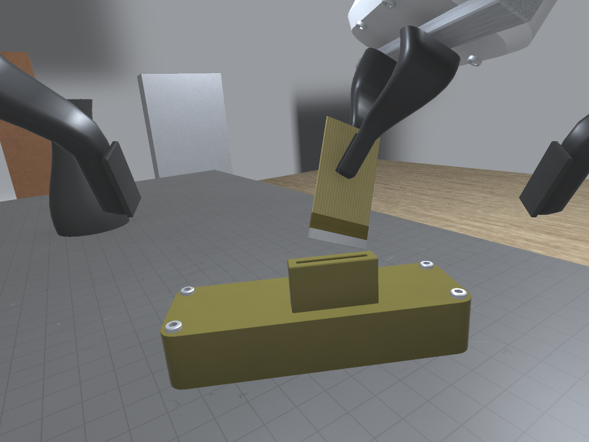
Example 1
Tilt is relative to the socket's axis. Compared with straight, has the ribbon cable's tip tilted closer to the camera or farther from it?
Closer to the camera.
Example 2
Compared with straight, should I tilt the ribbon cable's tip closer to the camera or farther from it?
Farther from the camera.
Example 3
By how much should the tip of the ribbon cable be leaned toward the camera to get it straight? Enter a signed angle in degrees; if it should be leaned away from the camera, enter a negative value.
-25°
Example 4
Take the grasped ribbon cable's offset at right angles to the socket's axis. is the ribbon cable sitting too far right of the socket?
yes
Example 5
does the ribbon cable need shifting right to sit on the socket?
no
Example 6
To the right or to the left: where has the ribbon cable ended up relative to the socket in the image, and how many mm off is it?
To the right, 2.7 mm
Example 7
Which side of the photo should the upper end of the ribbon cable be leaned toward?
The left.
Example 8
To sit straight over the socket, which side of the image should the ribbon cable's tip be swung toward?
Right
